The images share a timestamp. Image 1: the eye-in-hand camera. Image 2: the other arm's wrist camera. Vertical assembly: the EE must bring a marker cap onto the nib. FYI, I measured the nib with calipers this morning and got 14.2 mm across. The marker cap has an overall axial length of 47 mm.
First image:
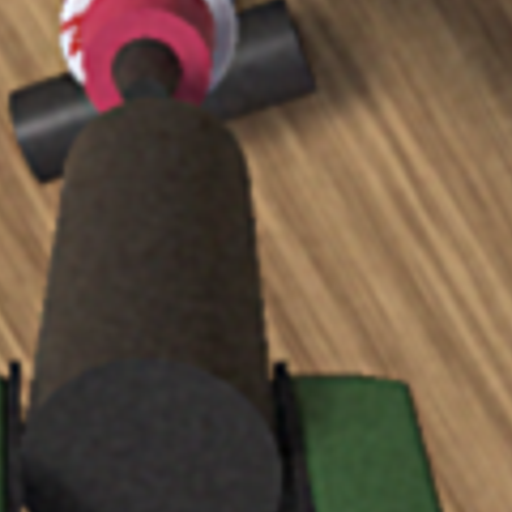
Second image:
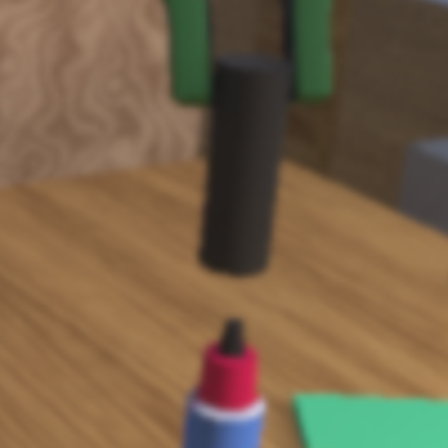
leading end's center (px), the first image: (156, 184)
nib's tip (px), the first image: (145, 99)
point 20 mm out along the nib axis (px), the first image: (141, 180)
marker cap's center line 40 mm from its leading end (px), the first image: (150, 416)
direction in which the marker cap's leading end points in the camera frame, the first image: [0.10, -0.26, 0.96]
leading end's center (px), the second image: (233, 263)
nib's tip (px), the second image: (234, 321)
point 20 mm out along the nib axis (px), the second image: (243, 240)
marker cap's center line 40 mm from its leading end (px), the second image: (251, 94)
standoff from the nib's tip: 0.013 m
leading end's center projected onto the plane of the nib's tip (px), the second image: (227, 315)
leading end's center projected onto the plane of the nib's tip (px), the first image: (157, 131)
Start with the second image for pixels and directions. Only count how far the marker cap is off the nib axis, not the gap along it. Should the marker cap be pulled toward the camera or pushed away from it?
pulled
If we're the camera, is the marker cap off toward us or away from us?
away from us
